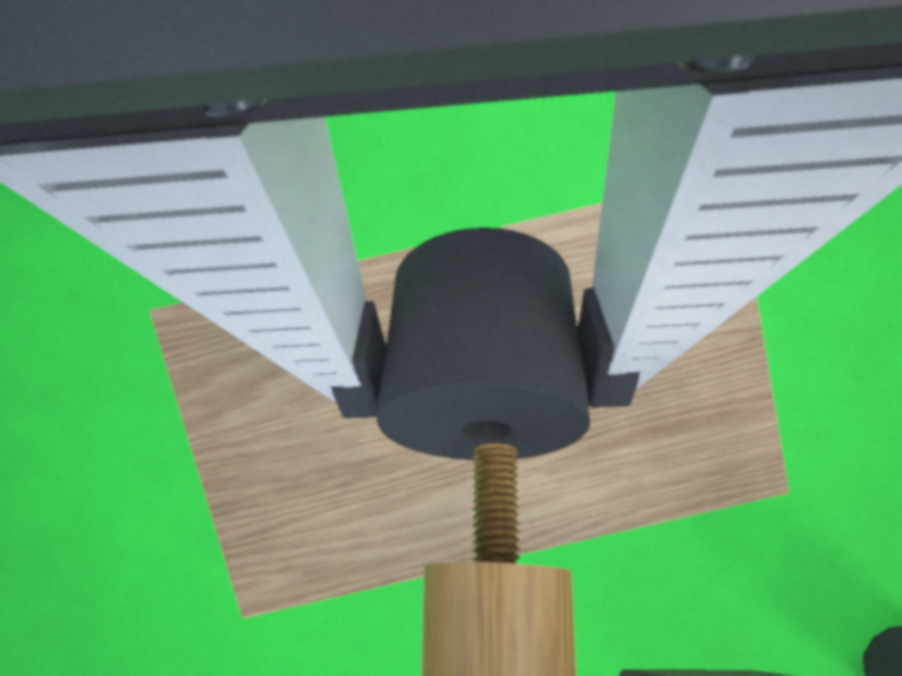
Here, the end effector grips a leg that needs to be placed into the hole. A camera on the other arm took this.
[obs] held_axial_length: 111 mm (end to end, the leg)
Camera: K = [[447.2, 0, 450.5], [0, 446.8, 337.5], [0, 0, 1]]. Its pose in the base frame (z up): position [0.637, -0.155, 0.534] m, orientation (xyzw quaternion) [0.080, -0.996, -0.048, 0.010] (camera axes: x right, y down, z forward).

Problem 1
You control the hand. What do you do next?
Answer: Shift the leg 1.4 mm left and 1.6 mm towards the camera. Then guide it straight in.
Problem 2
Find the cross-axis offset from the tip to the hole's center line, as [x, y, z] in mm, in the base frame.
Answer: [1.7, -0.7, 1.1]
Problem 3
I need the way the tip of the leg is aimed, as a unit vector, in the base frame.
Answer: [0.08, -0.80, -0.59]
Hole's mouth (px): (486, 430)
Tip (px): (495, 449)
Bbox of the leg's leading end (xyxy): [473, 443, 516, 455]
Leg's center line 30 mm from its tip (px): (497, 653)
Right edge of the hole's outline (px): (512, 430)
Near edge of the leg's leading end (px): (495, 443)
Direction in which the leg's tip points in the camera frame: [0.04, -0.86, 0.51]
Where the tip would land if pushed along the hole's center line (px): (494, 433)
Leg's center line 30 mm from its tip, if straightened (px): (498, 653)
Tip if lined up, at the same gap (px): (487, 446)
